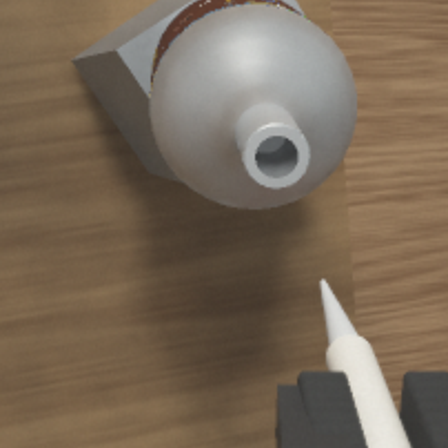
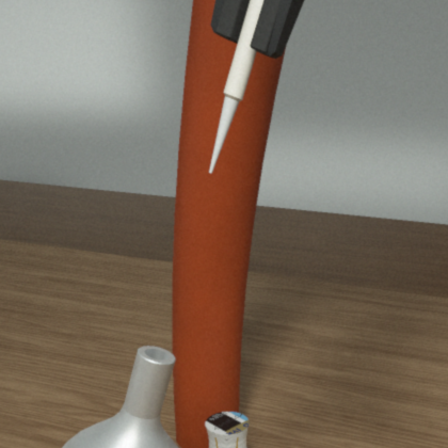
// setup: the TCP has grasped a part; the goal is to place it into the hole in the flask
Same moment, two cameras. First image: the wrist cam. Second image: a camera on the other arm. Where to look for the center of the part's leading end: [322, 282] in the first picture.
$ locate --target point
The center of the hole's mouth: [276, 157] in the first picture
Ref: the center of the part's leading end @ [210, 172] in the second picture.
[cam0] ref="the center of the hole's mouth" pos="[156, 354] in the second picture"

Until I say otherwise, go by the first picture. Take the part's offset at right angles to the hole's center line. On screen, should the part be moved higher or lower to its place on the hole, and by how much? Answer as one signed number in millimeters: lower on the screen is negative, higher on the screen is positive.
+3.5 mm
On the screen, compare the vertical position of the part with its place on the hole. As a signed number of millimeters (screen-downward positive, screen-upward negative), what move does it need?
-3.5 mm
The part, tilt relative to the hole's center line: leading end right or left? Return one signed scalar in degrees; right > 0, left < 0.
0
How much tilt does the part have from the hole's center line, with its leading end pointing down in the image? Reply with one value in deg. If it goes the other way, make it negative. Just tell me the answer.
-3
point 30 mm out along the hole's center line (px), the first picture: [292, 190]
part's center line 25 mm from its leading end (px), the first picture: [347, 351]
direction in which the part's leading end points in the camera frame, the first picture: [-0.03, -0.50, 0.86]
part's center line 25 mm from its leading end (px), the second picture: [231, 101]
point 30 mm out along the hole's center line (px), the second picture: [175, 286]
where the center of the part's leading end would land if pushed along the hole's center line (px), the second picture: [161, 352]
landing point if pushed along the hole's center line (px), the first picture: [276, 171]
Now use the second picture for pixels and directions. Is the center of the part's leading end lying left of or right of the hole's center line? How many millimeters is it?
1.6 mm right
